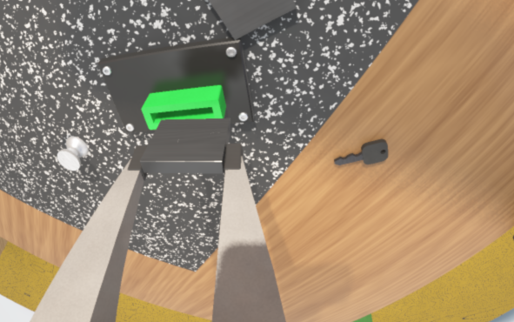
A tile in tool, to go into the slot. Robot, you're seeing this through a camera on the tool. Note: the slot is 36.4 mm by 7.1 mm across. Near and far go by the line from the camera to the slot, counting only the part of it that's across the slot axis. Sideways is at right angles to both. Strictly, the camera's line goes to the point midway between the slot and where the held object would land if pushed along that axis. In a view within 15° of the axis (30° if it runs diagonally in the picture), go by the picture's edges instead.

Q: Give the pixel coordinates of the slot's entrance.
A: (181, 115)

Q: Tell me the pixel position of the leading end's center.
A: (195, 124)

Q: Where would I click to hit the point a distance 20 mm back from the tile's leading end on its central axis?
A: (187, 146)

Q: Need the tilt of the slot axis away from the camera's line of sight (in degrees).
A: 38

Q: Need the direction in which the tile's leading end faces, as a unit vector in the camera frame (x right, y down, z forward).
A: [0.02, -0.51, 0.86]

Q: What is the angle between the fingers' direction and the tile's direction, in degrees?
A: 9

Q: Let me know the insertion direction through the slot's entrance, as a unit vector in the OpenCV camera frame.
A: [0.03, -0.59, 0.80]

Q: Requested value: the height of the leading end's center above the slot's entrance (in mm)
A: 11.6

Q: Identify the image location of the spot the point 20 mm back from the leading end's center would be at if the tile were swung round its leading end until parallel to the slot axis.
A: (187, 150)

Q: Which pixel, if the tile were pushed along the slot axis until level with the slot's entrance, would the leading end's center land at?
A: (199, 111)

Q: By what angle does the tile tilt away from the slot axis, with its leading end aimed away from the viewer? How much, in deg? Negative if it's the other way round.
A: 5

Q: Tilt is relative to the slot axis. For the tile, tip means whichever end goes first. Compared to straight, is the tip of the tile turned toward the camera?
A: No

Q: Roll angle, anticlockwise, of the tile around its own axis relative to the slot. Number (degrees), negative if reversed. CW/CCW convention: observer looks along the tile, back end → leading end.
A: -5

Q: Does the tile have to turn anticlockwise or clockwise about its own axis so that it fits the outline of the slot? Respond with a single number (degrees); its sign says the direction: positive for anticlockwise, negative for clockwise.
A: 5

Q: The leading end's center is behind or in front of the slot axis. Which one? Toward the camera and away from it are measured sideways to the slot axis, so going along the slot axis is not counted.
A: In front

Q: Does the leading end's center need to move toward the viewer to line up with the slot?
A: No
